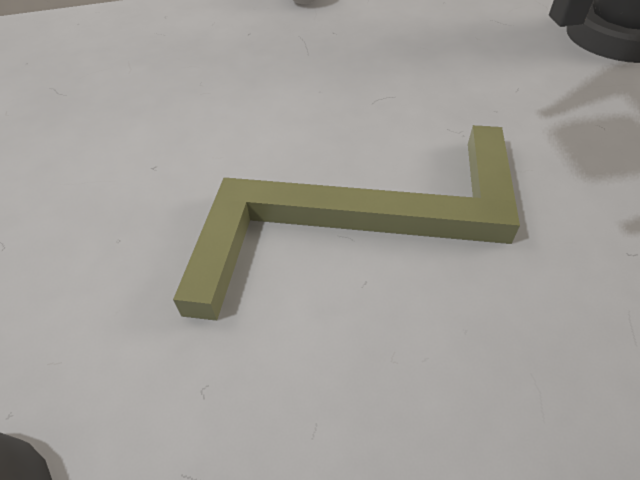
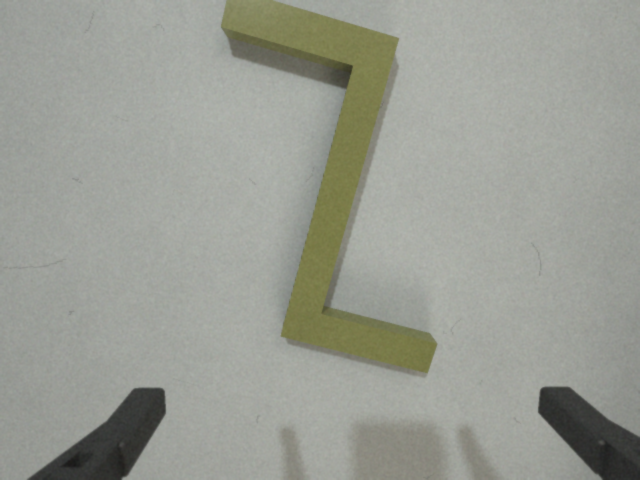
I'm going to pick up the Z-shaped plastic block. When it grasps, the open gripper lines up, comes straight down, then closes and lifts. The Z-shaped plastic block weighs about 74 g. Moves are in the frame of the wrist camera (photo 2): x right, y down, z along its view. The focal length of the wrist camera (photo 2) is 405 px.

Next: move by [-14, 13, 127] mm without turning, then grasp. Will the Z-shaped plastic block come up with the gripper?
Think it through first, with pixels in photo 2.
Open fingertips: [227, 334] and [392, 334]
Their height above the table: 9 mm
Way in: a finger hits the Z-shaped plastic block at [395, 333].
Answer: No.
